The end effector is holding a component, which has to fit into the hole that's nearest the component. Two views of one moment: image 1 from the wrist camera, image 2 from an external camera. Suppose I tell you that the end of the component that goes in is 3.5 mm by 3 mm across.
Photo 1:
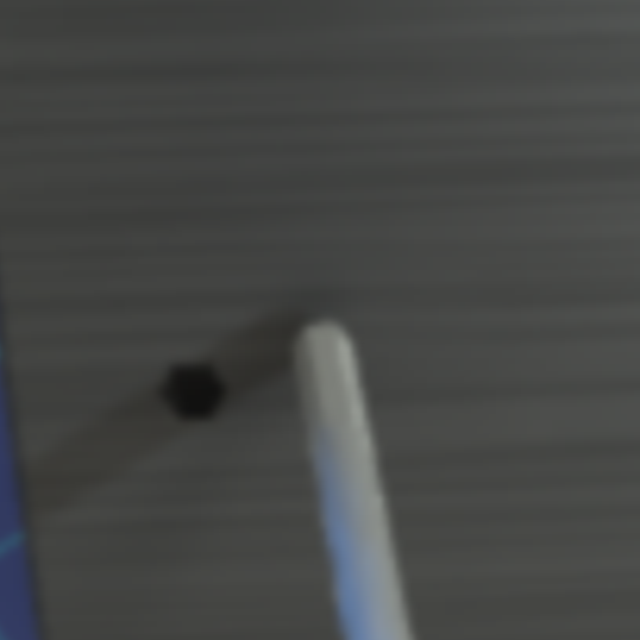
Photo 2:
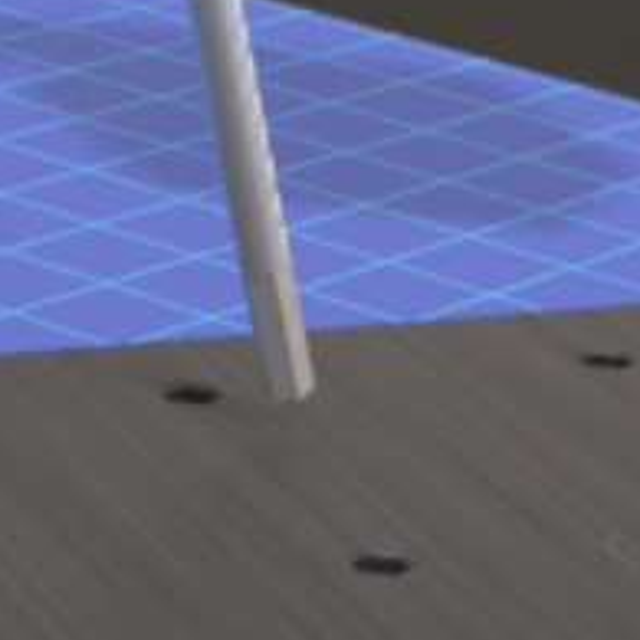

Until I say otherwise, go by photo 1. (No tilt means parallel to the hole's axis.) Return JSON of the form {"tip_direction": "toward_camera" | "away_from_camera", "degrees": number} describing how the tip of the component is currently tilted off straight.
{"tip_direction": "toward_camera", "degrees": 16}
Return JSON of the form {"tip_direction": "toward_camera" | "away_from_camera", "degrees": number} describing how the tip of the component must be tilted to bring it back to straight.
{"tip_direction": "away_from_camera", "degrees": 16}
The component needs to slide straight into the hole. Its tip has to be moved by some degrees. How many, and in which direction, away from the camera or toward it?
16 degrees, away from the camera.
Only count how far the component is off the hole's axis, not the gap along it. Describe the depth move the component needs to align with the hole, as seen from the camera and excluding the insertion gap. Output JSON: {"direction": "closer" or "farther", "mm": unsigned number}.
{"direction": "farther", "mm": 3.9}
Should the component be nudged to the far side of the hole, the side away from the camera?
Yes
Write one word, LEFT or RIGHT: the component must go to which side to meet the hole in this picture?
LEFT
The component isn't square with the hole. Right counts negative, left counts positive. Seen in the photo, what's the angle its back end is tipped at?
-3°
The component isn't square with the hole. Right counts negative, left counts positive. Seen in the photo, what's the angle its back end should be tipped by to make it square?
3°
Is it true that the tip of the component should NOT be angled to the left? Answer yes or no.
yes
